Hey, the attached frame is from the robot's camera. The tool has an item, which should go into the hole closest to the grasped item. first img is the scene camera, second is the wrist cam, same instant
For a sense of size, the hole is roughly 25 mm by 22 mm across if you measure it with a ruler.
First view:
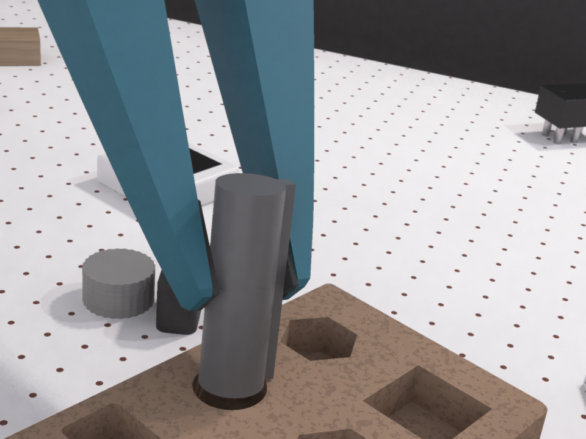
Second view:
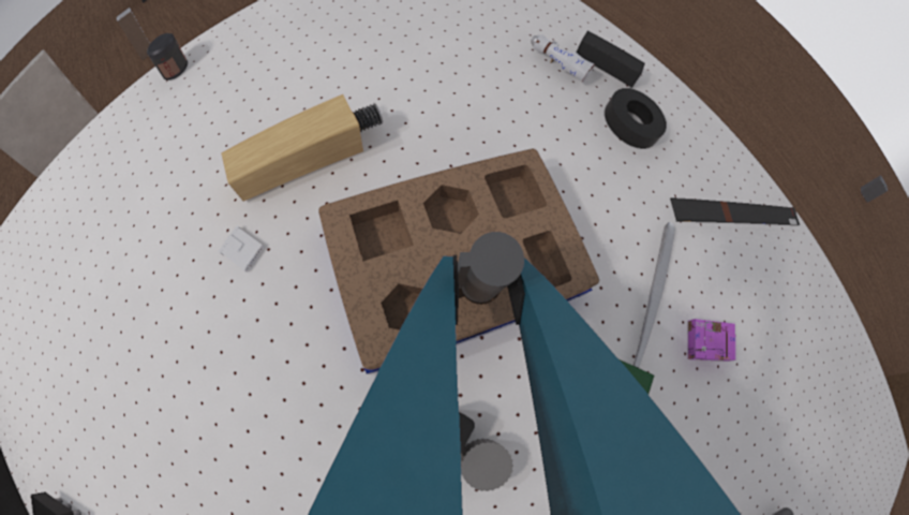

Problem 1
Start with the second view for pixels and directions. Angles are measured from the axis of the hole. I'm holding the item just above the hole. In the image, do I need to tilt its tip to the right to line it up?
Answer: No
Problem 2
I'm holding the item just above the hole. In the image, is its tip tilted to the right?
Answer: Yes
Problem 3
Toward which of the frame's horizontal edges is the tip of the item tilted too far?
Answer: Toward the top edge
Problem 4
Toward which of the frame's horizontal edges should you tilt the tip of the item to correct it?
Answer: Toward the bottom edge
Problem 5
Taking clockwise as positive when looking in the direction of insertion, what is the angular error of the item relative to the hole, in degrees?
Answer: 18°
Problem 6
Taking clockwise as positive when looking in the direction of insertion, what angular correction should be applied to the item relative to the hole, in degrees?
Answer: -18°
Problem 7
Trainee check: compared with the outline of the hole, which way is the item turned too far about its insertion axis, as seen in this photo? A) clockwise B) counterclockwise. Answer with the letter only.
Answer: A
